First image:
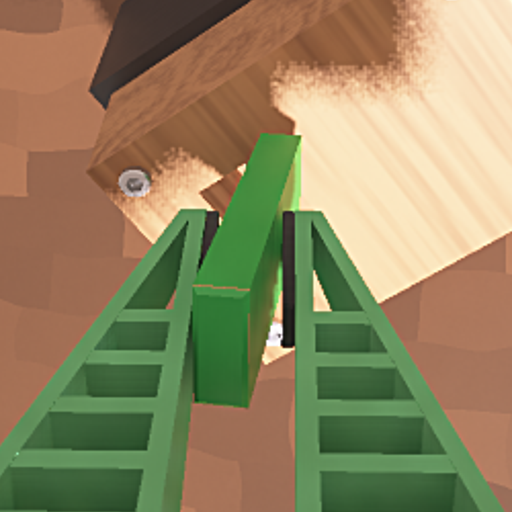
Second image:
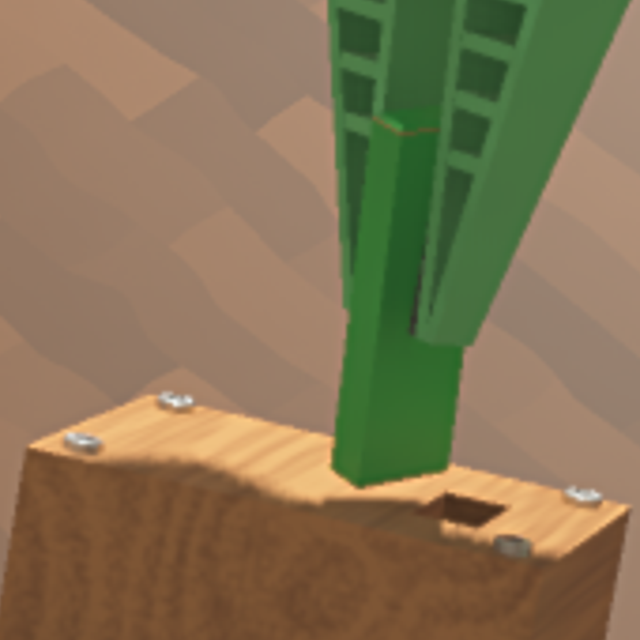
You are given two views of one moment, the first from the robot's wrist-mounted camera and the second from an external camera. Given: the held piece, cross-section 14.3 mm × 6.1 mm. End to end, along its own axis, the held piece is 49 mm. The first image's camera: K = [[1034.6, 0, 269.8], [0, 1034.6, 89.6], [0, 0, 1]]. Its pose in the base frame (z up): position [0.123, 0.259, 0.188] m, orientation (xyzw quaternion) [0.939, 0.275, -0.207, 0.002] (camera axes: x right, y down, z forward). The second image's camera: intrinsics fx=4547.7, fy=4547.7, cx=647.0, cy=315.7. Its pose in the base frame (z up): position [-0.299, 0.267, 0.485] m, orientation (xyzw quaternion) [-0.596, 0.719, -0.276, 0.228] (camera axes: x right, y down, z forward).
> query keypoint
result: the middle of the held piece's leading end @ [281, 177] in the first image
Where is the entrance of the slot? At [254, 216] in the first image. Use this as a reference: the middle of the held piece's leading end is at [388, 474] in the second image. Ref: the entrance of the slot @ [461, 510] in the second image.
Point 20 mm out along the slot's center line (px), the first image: [249, 297]
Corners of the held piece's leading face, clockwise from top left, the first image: [266, 136], [298, 137], [296, 218], [265, 216]
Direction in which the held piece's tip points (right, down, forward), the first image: [0.14, -0.30, 0.94]
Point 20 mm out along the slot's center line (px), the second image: [490, 358]
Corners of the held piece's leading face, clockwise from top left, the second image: [336, 474], [418, 458], [441, 473], [358, 489]
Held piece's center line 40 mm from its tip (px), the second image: [426, 178]
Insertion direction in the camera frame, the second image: [-0.19, 0.97, 0.16]
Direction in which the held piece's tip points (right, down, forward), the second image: [-0.14, 0.92, 0.36]
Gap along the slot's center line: 3.5 mm
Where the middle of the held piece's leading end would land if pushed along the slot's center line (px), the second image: [383, 501]
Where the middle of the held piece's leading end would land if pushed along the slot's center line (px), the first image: [281, 165]
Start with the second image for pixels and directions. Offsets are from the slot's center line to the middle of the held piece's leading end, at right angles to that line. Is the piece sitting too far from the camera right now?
No
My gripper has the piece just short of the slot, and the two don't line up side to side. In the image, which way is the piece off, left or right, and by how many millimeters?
Left, 9.9 mm
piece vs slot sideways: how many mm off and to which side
9.9 mm, left
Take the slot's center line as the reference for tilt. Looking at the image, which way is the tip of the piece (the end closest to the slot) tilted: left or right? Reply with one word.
right
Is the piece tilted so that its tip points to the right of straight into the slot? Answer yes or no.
yes
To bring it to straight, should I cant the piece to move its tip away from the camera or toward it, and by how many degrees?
Tip toward the camera, 12°
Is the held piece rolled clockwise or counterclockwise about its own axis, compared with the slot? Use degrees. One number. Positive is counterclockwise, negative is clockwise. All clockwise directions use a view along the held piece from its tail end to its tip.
-36
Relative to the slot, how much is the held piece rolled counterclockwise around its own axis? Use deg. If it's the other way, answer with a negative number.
-36
